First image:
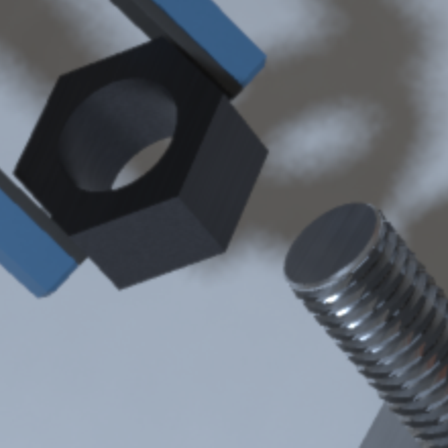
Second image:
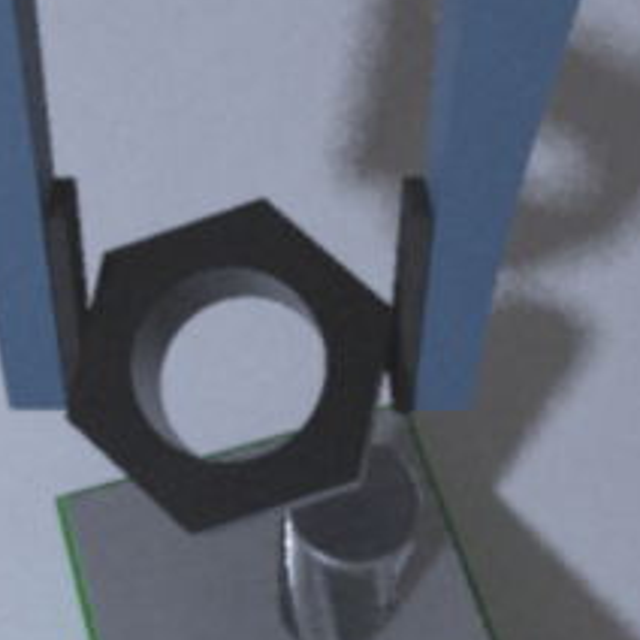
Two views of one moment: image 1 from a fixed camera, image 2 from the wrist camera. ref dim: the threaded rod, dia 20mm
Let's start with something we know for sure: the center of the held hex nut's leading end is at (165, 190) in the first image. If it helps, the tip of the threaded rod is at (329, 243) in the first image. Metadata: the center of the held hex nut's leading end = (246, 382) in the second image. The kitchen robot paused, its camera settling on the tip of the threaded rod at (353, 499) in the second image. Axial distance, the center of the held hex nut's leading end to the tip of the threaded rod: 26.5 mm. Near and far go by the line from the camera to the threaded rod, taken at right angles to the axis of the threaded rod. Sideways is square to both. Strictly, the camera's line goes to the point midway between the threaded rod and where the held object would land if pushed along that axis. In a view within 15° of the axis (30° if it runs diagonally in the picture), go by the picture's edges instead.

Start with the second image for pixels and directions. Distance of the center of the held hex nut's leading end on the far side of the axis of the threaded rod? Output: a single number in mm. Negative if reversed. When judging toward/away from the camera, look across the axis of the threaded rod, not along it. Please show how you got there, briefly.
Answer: The second image: leading end at (246, 382), threaded rod at (353, 499)
The first image: leading end at (165, 190), threaded rod at (329, 243)
Let g be the gap along the axis, d the offset away from the second image's camera, and s the offset to the right in the second image
s ≈ -14.7 mm
In the second image it looks 11.2 mm out along the axis: 0.35 g + 0.93 d + 0.12 s = 11.2
In the first image it looks 22.9 mm out along the axis: 0.86 g + 0.49 d + 0.12 s = 22.9
Solving: g = 26.4 mm, d = 4.0 mm
Answer: 4.0

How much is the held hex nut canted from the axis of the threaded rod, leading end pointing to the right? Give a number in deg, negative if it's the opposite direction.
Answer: 4

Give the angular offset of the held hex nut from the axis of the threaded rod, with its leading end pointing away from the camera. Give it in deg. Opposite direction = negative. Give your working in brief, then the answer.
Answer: Leading end at (246, 382)
10 mm back along its center line: (235, 372)
If it were straight, that would be at (245, 344)
The difference has a component of 26.1 px nearer to the camera
At about 7.98 px/mm, that's 26.1 / 7.98 = 3.3 mm
Its tail end leans asin(3.3 / 10) = 19° that way, so its leading end points further from the camera
Answer: 19
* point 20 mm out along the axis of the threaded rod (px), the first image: (262, 159)
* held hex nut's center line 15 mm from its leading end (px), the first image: (122, 140)
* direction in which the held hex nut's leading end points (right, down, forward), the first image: [0.42, 0.58, 0.70]
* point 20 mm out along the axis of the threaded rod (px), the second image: (363, 443)
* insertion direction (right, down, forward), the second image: [0.01, 0.43, 0.90]
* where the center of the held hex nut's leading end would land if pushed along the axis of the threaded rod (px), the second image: (248, 464)
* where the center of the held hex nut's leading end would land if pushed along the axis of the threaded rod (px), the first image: (257, 301)
